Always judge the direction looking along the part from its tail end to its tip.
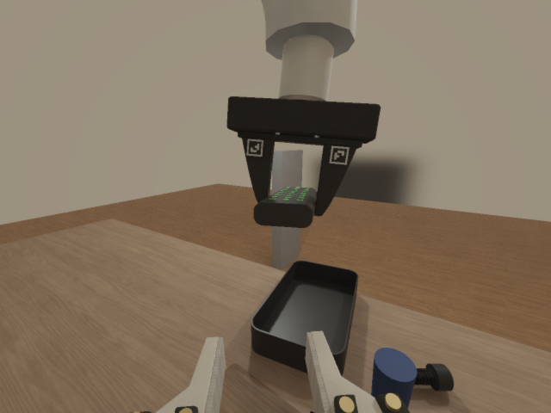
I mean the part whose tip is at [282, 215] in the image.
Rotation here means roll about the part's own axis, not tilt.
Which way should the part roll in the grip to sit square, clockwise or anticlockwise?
anticlockwise
